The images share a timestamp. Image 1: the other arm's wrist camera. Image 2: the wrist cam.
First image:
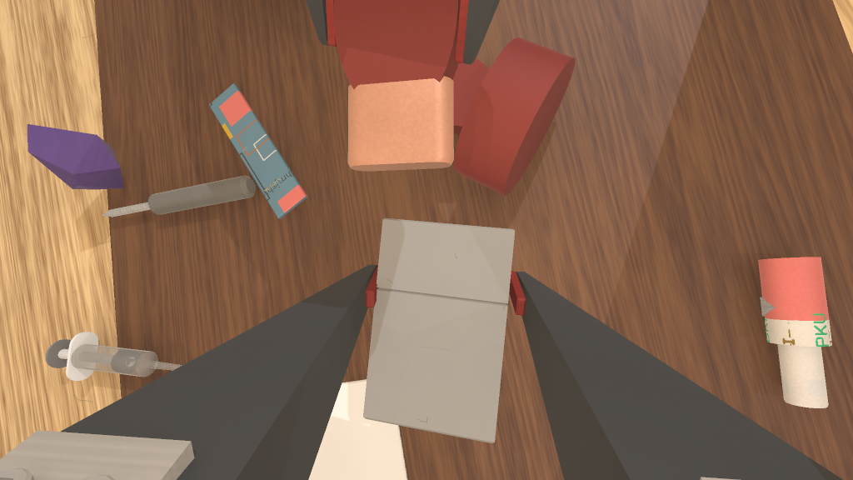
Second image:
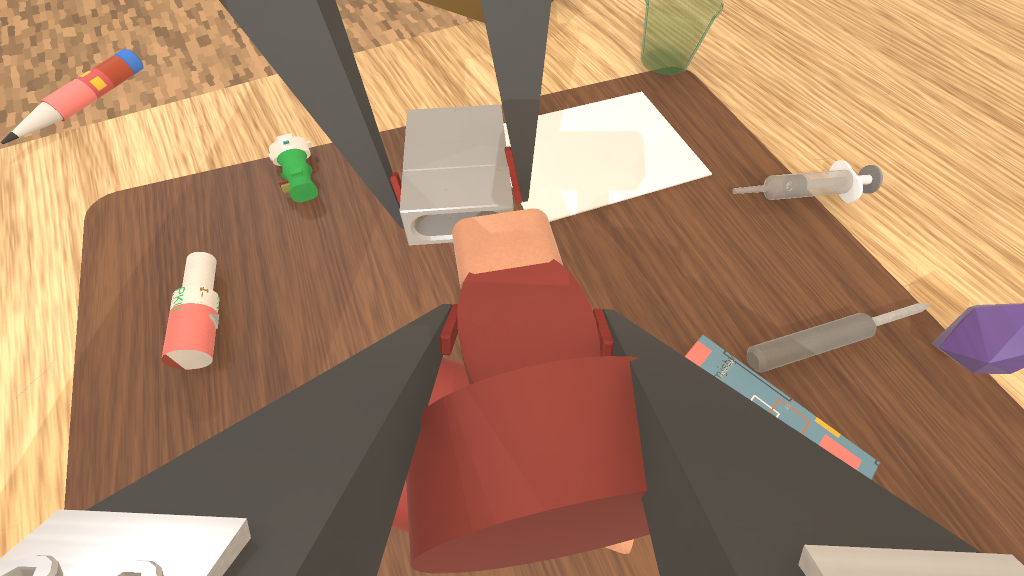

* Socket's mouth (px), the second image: [459, 226]
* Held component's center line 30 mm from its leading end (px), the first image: [400, 47]
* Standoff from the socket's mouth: 12.7 mm
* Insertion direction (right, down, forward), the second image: [-0.08, -0.80, 0.59]
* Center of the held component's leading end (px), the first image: [400, 166]
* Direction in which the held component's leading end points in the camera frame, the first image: [0.00, 1.00, -0.03]
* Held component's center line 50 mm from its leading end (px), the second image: [538, 386]
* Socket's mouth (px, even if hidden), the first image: [451, 225]
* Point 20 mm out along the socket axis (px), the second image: [460, 276]
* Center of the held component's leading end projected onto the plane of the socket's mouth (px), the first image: [395, 217]

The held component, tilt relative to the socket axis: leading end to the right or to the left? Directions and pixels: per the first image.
Right

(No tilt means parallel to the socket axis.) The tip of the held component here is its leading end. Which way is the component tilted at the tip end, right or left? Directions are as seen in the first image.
Right
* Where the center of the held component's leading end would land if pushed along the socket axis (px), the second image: [496, 192]

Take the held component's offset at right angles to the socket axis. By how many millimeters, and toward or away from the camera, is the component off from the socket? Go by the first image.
10.1 mm toward the camera.
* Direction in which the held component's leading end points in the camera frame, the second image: [-0.18, -0.78, 0.59]
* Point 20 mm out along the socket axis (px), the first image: [458, 152]
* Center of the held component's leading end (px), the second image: [499, 223]

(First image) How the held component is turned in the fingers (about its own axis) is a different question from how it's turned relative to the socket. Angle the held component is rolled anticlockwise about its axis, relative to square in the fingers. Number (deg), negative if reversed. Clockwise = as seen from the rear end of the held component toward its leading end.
+1

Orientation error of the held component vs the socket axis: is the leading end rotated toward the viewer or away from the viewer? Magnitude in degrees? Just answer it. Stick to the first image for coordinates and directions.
Toward, 1°

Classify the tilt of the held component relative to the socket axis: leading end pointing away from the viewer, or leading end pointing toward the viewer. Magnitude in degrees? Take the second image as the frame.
Away, 1°

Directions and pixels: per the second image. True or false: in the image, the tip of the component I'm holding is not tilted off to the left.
False
